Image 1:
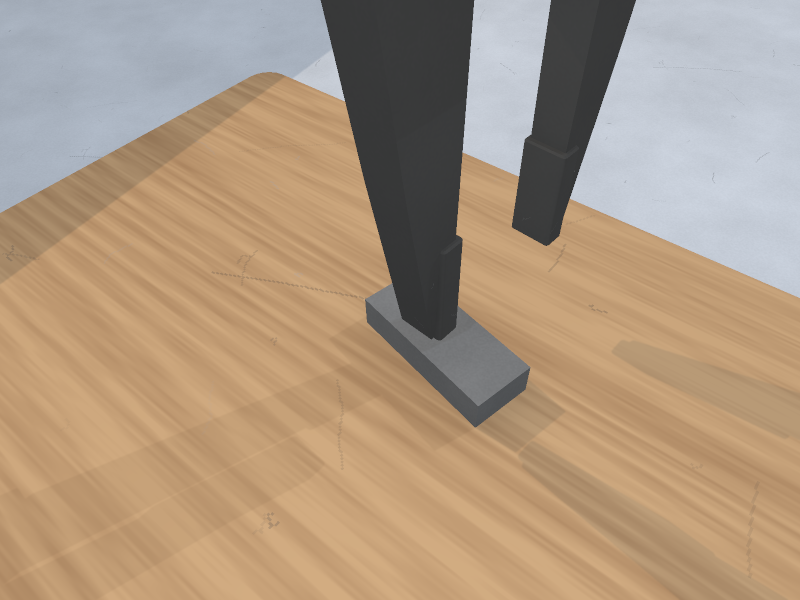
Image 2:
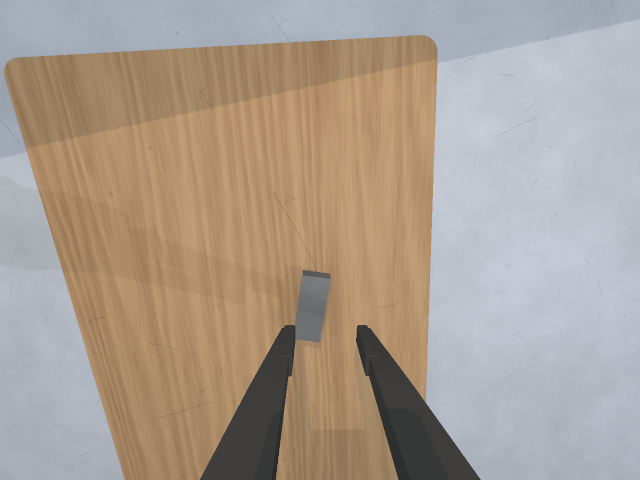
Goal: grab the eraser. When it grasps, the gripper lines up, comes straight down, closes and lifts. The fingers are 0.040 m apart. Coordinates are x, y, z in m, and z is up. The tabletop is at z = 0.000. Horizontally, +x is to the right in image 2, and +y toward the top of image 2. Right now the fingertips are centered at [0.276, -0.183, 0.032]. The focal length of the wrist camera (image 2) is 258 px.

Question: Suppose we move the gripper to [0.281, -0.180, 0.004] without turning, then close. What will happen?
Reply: A finger hits the eraser on the way in.

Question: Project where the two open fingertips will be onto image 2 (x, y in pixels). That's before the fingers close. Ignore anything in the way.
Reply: [304, 308] and [356, 308]

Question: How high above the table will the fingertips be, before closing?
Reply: 0.004 m

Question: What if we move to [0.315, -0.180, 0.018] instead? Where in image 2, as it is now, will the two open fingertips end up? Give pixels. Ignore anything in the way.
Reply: [351, 316] and [406, 316]

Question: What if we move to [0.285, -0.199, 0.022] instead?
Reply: [308, 345] and [364, 345]

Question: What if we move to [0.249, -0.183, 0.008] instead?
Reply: [260, 315] and [314, 315]

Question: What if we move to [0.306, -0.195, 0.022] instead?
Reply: [339, 339] and [395, 339]
